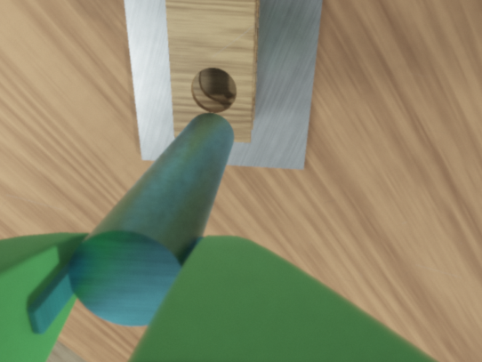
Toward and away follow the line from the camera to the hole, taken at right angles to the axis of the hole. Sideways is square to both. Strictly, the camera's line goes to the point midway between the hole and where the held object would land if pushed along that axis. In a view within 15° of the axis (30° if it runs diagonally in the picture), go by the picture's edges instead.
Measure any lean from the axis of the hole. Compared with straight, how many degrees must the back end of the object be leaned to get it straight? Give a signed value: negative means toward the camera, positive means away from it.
+6.0°
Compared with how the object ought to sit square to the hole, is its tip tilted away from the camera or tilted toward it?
Away from the camera
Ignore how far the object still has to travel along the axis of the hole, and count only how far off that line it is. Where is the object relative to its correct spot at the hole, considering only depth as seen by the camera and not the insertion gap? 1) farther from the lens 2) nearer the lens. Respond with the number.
1
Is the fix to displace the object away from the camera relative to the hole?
No
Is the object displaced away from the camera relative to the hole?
Yes
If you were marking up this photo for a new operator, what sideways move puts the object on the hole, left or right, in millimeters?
Left, 8.6 mm
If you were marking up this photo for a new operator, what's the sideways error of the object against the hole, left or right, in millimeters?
Right, 8.6 mm
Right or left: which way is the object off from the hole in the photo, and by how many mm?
Right, 8.6 mm
